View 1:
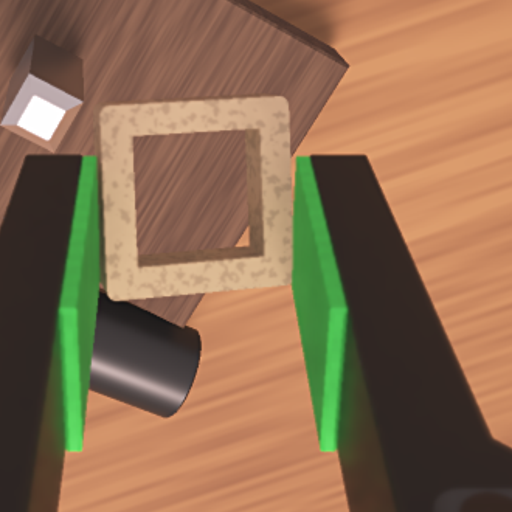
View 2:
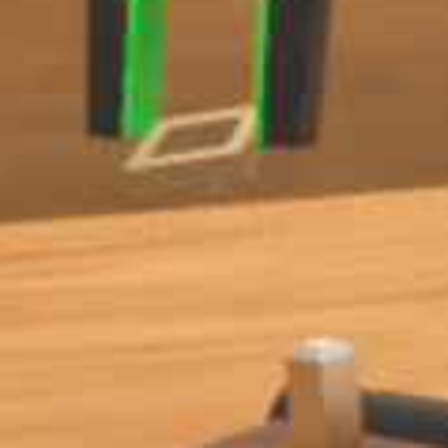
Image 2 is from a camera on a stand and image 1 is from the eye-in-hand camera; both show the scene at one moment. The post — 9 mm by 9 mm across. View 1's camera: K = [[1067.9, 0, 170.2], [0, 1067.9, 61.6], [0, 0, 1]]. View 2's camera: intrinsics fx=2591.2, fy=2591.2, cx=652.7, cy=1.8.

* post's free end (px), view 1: [41, 118]
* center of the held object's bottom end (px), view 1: [187, 189]
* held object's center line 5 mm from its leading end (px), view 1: [196, 195]
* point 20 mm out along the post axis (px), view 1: [35, 168]
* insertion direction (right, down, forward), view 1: [-0.08, -0.27, 0.96]
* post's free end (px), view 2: [319, 343]
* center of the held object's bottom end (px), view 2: [206, 168]
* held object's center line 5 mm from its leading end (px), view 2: [198, 142]
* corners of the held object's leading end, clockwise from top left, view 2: [164, 153], [277, 135], [249, 184], [132, 203]
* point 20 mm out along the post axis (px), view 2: [312, 232]
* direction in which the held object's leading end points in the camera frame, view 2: [0.20, 0.92, 0.32]
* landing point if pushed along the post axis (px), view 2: [218, 347]
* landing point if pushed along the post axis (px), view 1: [165, 104]

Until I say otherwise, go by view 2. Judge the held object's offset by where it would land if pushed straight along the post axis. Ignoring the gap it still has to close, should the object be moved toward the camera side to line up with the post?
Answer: Yes

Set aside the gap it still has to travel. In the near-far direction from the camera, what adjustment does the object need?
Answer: Move it nearer the camera.

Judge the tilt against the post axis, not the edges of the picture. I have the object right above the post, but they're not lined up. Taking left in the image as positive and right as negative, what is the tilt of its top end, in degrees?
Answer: 10.7°

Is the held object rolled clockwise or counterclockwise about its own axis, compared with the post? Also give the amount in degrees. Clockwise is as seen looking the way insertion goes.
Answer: 30.6 degrees counterclockwise

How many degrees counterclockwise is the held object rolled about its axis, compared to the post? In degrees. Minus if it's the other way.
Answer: 30.6

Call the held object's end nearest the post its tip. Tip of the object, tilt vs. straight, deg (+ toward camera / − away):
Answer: -11.1°

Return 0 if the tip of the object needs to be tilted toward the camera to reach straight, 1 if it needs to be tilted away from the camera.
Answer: 0

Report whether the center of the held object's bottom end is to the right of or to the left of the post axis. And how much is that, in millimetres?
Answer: 17.7 mm left

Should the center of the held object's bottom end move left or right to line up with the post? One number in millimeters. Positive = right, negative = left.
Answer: 17.7

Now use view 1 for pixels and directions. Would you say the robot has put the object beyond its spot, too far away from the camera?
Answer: No

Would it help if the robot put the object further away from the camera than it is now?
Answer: Yes
